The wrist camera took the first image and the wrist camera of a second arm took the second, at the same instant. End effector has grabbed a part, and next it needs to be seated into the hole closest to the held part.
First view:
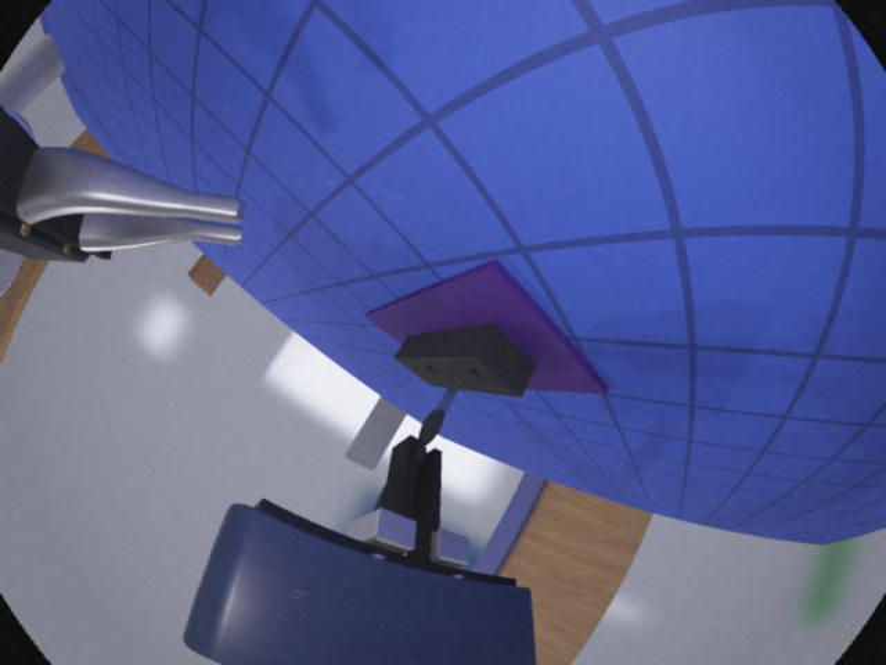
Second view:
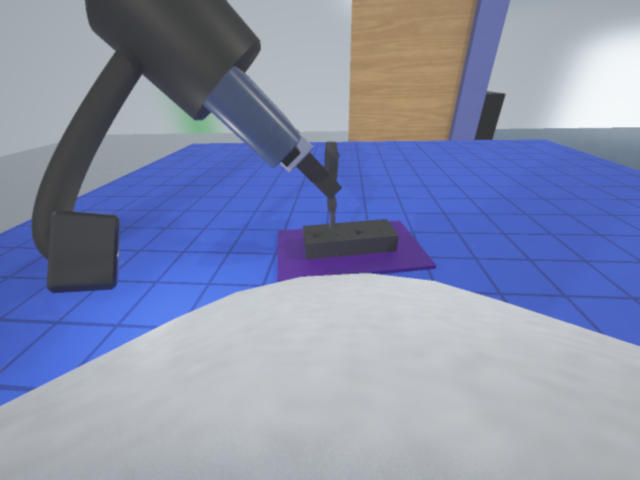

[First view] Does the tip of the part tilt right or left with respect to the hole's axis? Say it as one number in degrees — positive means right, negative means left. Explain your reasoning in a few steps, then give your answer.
Tip at [453, 383]
30 mm back along its center line: [424, 439]
If it were straight, that would be at [422, 439]
The difference has a component of 1.8 px right
At about 2.19 px/mm, that's 1.8 / 2.19 = 0.8 mm
Its rear end leans asin(0.8 / 30) = 2° that way, so its tip points left
Final answer: -2
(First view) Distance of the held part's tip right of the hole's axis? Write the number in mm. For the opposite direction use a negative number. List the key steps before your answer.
Tip at [453, 383], hole at [451, 370]
Gap along the axis ≈ 6.1 mm
Pushed straight in, it lands at [459, 372]
Its miss has a component of 8.0 px right
Scale that way ≈ 2.06 px/mm
Offset = 8.0 / 2.06 = 3.9 mm
Final answer: 3.9
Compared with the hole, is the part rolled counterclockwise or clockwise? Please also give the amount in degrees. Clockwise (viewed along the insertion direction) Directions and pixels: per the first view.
Hard to tell from this view: probably between 5° clockwise and 40° counterclockwise. A closer look or another angle would help.
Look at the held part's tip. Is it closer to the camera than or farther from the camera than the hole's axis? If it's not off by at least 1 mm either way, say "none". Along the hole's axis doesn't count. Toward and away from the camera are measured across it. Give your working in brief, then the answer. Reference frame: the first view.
The first view: tip at [453, 383], hole at [451, 370]
The second view: tip at [331, 227], hole at [337, 233]
Let g be the gap along the axis, d the offset away from the first view's camera, and s the offset to the right in the first view
s ≈ 3.9 mm
In the first view it looks 4.9 mm out along the axis: 0.96 g + 0.27 d = 4.9
In the second view it looks -5.3 mm across the axis (right is positive): 0.77 d - 0.64 s = -5.3
Solving: g = 6.1 mm, d = -3.6 mm
Final answer: closer
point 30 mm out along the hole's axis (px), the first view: [421, 424]
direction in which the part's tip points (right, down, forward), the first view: [0.46, -0.82, 0.34]
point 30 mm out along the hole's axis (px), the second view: [338, 203]
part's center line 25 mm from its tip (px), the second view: [331, 201]
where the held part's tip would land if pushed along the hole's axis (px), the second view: [332, 233]
